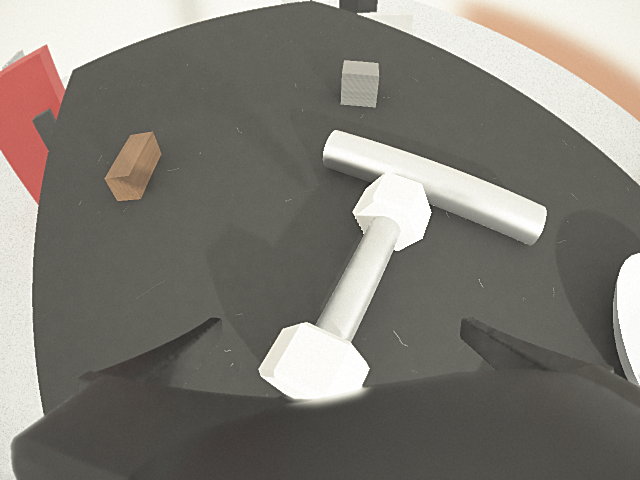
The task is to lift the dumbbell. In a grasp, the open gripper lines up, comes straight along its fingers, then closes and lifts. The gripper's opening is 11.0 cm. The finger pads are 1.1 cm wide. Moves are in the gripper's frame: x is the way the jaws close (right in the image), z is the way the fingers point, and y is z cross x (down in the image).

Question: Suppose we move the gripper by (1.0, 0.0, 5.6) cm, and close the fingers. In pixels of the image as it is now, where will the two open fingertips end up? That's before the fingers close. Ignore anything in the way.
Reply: (265, 301) and (440, 301)

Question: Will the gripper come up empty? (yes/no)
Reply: yes

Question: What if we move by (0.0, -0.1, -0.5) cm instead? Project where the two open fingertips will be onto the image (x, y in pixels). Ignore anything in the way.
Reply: (219, 329) and (466, 328)

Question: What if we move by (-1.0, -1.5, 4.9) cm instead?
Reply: (228, 278) and (414, 280)
